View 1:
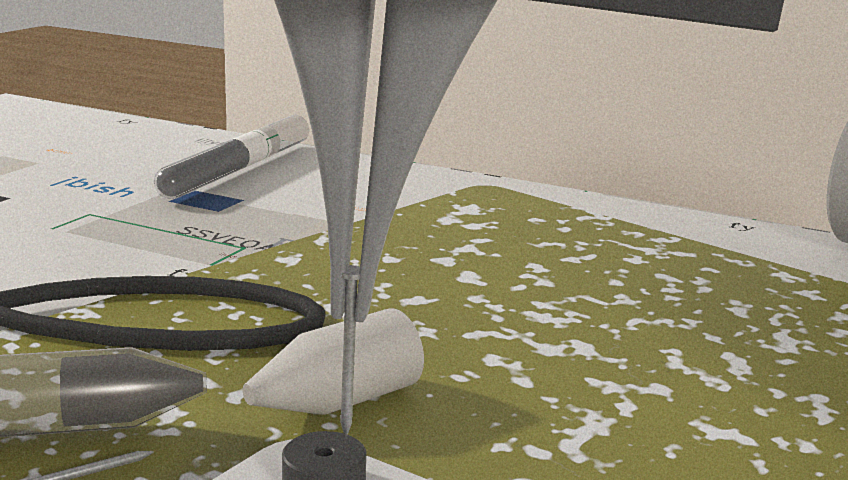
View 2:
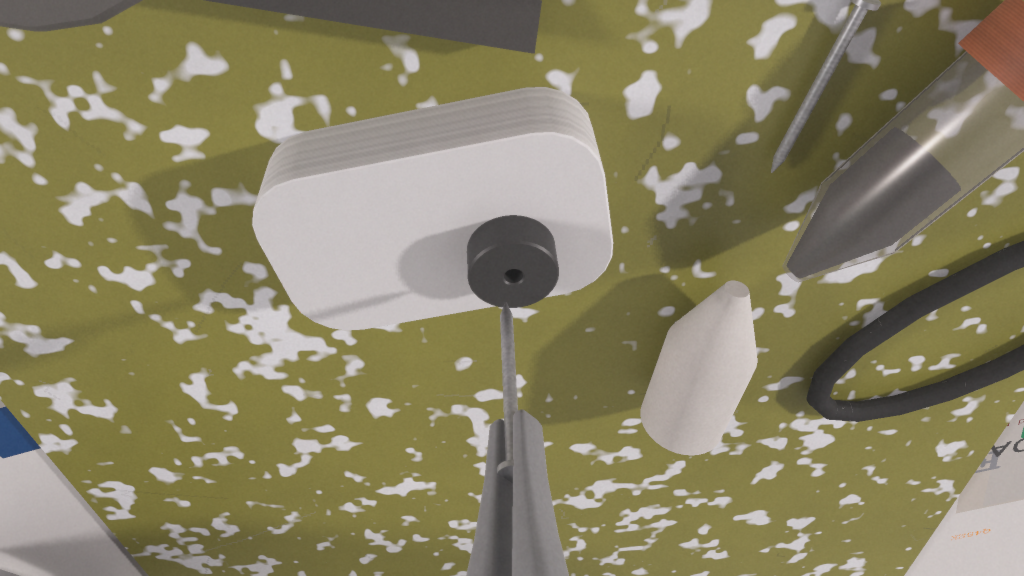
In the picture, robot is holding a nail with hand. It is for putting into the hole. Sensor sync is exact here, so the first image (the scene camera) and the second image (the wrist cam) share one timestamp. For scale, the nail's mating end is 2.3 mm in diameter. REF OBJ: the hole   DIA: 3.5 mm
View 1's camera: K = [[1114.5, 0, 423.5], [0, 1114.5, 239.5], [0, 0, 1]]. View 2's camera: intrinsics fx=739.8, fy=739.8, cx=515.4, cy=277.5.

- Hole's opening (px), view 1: (324, 451)
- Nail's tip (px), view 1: (345, 437)
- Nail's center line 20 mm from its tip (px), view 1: (349, 347)
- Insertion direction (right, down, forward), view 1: [-0.04, 0.94, 0.34]
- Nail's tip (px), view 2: (505, 302)
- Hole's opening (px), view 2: (513, 277)
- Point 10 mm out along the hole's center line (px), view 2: (517, 316)
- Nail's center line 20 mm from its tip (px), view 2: (509, 388)
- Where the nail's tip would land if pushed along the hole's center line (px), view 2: (505, 294)
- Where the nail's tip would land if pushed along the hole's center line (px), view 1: (345, 446)

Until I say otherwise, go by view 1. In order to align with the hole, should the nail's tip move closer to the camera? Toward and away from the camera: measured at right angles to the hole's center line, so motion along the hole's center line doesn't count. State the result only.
Yes

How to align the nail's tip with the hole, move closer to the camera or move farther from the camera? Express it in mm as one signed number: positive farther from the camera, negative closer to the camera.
-1.6

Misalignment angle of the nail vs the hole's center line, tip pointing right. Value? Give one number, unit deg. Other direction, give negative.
-1

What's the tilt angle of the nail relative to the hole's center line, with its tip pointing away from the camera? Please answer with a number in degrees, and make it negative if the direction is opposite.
0
